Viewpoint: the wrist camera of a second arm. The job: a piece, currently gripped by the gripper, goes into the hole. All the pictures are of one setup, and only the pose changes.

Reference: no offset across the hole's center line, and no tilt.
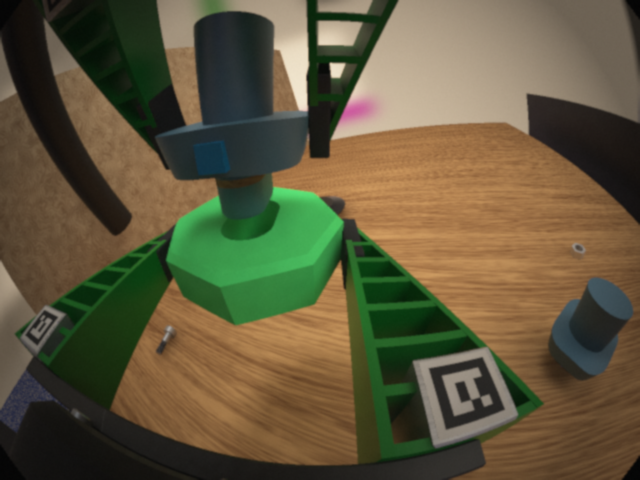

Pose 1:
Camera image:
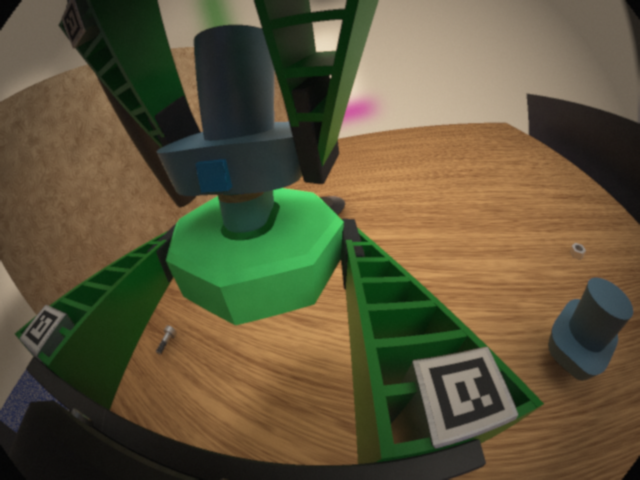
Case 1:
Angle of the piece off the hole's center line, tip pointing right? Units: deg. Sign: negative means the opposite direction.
0

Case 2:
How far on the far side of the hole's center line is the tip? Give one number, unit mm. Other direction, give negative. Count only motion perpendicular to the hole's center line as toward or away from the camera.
-0.8

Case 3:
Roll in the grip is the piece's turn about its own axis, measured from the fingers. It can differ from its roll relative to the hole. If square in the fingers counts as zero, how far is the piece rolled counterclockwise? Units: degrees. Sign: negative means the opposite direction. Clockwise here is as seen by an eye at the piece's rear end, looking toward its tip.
+21

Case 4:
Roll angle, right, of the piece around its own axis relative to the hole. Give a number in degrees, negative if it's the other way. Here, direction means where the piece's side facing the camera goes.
0

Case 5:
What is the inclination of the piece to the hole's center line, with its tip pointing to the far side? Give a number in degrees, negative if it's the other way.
0
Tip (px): (250, 213)
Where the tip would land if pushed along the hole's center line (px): (251, 217)

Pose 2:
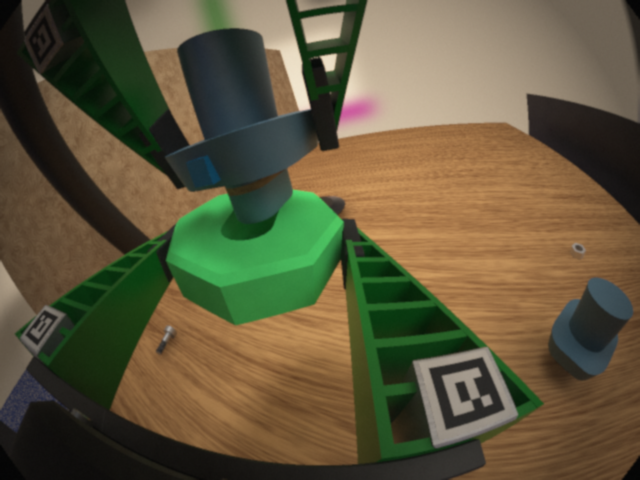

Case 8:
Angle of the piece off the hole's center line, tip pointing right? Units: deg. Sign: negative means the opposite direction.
+10

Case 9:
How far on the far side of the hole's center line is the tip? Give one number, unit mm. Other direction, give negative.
+0.6

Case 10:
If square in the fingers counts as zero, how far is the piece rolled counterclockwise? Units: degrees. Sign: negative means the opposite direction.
-17

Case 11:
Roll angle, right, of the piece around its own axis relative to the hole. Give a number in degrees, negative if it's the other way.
-17

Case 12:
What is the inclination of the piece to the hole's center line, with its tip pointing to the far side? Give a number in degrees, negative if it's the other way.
-4
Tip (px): (267, 205)
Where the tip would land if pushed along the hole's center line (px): (268, 213)

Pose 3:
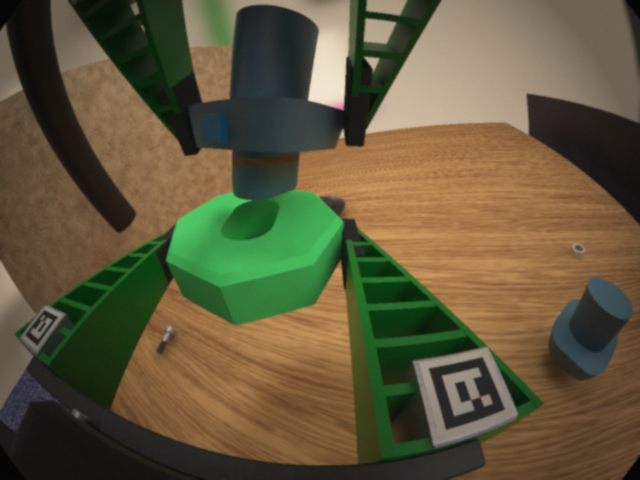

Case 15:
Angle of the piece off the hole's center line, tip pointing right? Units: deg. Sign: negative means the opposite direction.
-7

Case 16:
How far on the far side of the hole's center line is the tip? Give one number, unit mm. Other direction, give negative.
+0.9

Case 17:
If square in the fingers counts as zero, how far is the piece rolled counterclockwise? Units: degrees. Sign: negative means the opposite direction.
-26

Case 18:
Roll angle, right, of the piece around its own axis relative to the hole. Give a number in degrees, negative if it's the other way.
-26

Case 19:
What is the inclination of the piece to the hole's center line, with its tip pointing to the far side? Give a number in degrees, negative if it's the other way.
-5
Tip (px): (266, 190)
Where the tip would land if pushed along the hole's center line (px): (269, 213)

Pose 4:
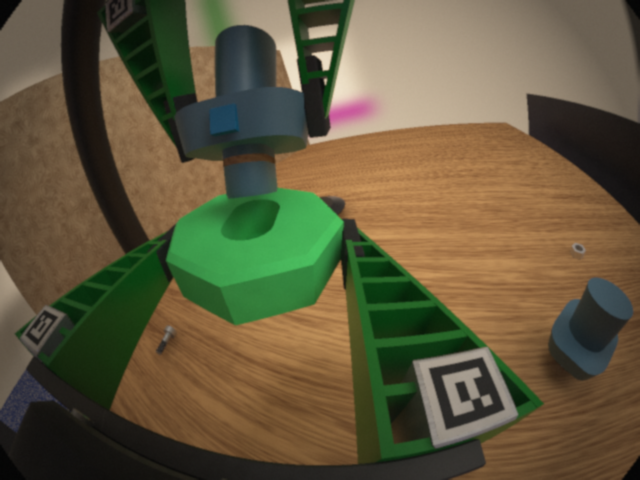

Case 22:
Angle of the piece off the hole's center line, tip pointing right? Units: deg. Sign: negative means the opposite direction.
-2

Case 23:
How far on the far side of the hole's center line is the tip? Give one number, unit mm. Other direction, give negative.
+2.3

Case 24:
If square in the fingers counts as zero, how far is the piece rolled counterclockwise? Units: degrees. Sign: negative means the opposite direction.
+9

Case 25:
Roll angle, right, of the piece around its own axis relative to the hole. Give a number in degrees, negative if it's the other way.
+1

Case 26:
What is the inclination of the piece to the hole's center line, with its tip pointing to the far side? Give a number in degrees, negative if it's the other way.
-20
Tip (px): (254, 194)
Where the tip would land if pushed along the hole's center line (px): (256, 213)

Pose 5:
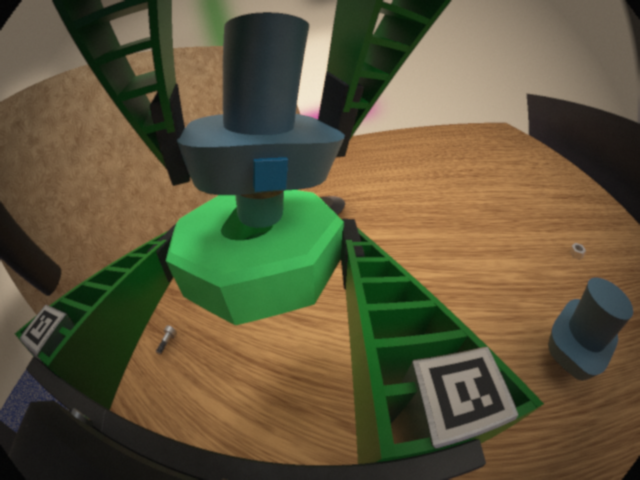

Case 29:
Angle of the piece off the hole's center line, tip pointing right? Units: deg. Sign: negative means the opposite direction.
-5

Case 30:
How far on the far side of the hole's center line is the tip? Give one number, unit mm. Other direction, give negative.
-1.1

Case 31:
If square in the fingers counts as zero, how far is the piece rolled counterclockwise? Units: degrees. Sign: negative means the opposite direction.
-3

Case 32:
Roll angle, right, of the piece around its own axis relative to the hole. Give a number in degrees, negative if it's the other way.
+22

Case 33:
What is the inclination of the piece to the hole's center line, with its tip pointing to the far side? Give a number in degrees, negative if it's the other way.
+7
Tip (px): (257, 206)
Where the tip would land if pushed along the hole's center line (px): (259, 216)

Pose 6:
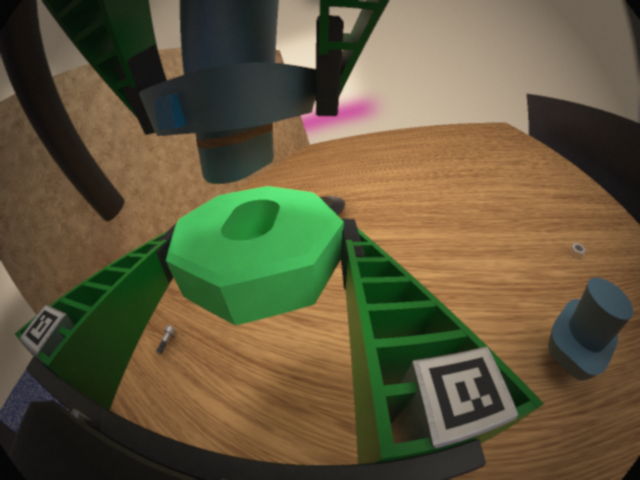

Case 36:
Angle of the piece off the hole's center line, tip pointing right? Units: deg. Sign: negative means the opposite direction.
0

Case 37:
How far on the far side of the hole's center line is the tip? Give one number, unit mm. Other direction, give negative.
-4.1

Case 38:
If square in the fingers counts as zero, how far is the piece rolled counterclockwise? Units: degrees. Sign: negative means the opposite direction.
-21

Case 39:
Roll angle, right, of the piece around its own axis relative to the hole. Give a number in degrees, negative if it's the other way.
-21

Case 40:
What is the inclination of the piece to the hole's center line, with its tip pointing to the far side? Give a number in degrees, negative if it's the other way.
+3
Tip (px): (240, 168)
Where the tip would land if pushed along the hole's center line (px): (249, 222)

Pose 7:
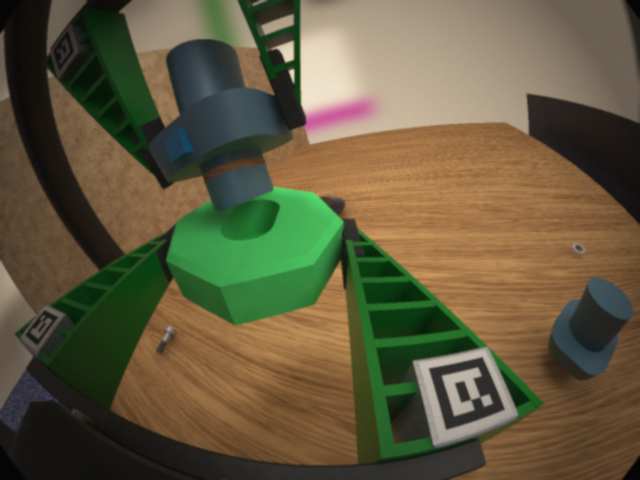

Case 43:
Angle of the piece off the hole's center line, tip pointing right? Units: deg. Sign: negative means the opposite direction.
+11

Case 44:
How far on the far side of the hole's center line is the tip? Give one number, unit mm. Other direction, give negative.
-0.2

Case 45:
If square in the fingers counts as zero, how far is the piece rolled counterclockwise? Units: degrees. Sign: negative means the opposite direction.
-14

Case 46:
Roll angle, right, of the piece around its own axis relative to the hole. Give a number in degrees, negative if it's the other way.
-14

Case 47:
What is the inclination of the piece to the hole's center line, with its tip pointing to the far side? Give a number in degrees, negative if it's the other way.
-22
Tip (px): (246, 200)
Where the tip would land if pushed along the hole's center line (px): (249, 217)
